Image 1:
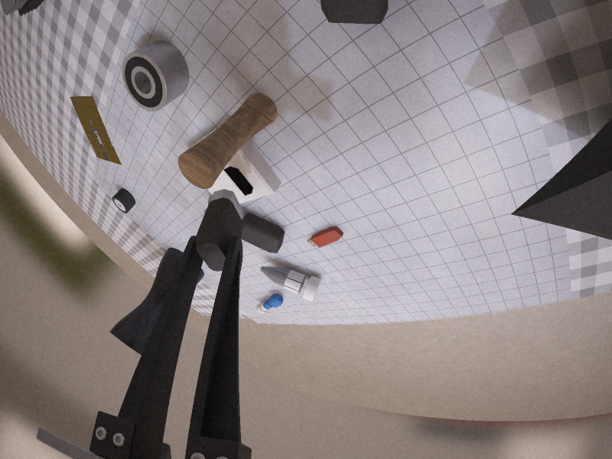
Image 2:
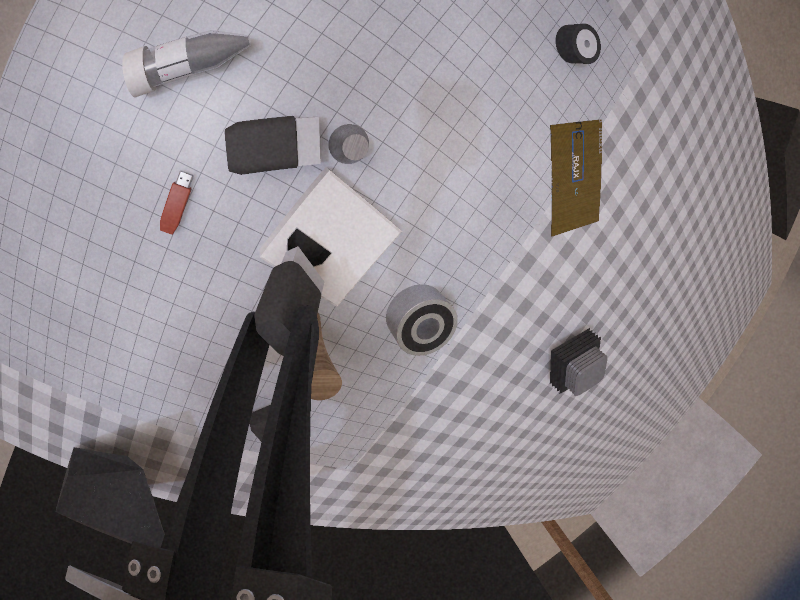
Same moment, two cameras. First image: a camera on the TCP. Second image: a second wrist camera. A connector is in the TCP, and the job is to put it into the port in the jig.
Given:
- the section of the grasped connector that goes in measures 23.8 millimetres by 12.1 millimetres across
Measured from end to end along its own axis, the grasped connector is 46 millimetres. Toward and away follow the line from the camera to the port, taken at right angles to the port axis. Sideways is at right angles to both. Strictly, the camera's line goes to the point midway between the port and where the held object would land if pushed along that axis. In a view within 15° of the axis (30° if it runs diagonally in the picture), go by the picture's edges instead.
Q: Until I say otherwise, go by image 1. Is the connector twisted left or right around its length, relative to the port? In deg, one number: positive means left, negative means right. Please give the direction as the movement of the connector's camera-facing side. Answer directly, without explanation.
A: -18
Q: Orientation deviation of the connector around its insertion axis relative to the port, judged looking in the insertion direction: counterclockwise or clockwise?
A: clockwise
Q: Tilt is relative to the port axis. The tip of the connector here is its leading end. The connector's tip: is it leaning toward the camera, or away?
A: away
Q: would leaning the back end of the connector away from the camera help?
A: yes
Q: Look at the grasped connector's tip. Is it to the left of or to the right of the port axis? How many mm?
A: Right, 4.8 mm
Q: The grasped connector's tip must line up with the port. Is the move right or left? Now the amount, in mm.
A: Left, 4.8 mm
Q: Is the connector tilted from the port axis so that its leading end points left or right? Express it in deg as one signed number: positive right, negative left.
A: -12
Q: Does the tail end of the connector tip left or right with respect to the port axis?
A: Right
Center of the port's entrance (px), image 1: (239, 180)
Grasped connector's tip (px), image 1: (230, 203)
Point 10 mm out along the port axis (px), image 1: (232, 189)
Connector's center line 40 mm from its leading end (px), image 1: (216, 249)
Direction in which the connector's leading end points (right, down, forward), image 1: [0.00, -0.67, 0.74]
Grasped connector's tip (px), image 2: (301, 268)
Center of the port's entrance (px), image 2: (307, 249)
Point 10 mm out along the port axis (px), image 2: (309, 256)
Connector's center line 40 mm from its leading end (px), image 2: (283, 328)
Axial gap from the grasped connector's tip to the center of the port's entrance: 21.4 mm
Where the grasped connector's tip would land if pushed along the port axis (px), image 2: (296, 252)
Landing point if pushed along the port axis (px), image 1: (246, 182)
